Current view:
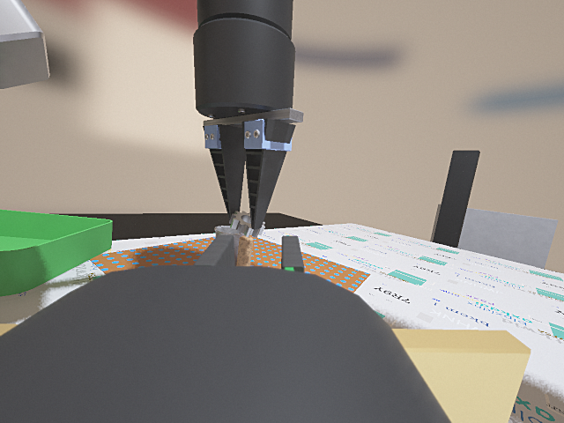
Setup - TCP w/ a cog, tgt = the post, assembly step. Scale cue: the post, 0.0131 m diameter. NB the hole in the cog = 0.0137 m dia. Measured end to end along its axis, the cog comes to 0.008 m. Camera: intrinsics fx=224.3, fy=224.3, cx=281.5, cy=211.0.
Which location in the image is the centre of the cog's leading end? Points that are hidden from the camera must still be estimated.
(245, 227)
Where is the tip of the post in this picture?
(246, 237)
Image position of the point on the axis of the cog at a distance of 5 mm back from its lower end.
(247, 222)
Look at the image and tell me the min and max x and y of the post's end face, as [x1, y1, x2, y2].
[241, 235, 251, 238]
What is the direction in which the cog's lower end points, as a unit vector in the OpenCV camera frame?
[-0.38, 0.86, 0.33]
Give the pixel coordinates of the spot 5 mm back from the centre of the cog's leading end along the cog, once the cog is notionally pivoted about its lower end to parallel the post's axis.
(246, 221)
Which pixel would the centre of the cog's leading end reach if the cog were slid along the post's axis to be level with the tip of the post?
(243, 244)
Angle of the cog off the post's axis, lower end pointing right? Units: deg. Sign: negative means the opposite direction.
-13.6
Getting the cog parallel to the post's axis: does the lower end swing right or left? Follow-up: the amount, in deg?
right, 13.6 deg
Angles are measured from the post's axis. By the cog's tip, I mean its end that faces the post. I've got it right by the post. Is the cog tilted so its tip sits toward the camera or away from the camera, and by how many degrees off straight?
Tip away from the camera, 15.0°
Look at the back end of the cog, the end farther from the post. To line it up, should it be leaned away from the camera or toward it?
Away
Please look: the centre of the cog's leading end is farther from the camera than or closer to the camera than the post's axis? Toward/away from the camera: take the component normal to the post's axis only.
closer
